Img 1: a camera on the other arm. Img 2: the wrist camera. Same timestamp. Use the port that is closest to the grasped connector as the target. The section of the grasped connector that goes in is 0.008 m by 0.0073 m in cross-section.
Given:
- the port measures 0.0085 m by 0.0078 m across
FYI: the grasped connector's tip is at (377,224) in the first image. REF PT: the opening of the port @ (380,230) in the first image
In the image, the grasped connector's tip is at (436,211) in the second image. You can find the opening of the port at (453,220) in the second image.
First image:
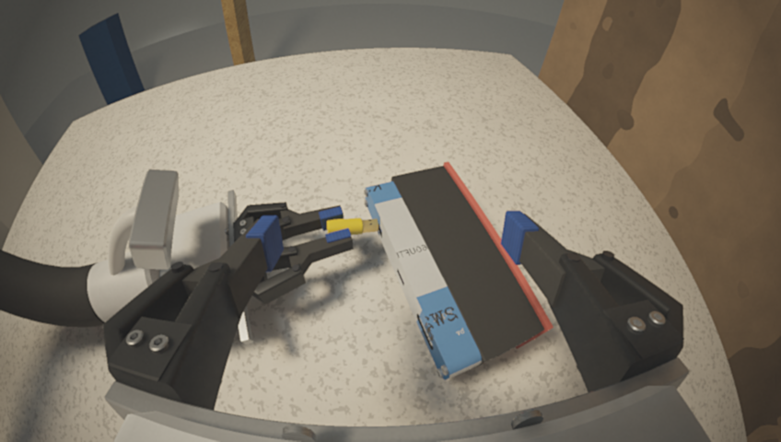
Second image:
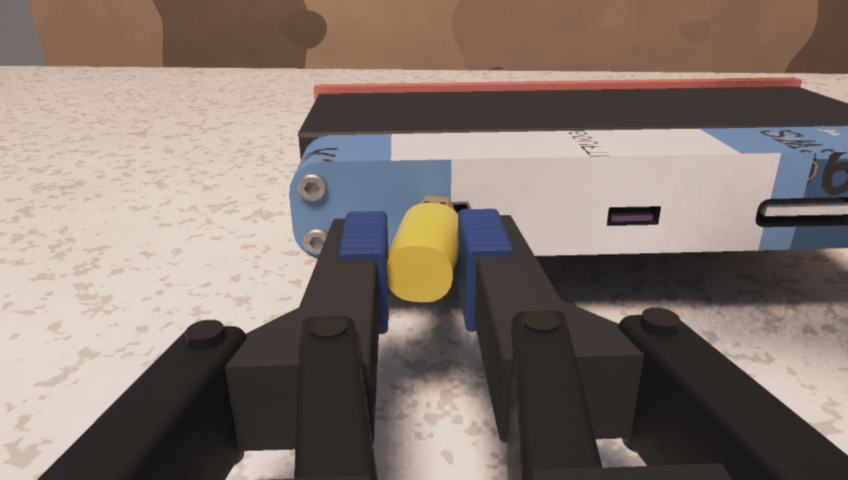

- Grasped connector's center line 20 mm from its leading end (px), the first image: (351,226)
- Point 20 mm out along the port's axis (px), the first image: (354,236)
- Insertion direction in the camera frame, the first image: [0.93, -0.25, 0.27]
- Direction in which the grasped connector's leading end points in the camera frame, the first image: [0.96, -0.08, 0.27]
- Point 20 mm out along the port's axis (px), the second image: (461,259)
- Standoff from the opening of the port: 0.8 mm
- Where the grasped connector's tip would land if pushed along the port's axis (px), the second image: (436,210)
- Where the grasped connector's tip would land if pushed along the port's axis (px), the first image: (378,224)

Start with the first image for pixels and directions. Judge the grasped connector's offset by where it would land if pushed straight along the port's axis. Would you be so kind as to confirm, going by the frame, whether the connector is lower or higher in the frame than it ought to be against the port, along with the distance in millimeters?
Higher, 4.6 mm

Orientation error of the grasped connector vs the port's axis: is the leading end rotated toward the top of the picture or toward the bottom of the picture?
Down

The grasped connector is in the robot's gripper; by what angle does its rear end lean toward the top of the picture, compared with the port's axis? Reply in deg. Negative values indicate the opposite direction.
+9.8

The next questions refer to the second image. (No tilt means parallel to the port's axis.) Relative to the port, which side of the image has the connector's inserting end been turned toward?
Right

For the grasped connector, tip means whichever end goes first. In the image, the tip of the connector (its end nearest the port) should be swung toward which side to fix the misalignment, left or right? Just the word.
left
